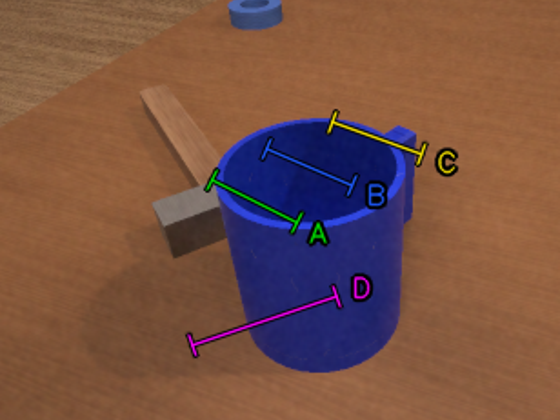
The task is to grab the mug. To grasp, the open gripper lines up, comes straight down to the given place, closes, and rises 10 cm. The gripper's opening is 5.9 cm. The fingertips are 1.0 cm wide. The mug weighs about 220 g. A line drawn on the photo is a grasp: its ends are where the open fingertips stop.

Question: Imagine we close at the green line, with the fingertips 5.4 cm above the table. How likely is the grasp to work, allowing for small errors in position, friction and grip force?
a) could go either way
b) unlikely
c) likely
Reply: c
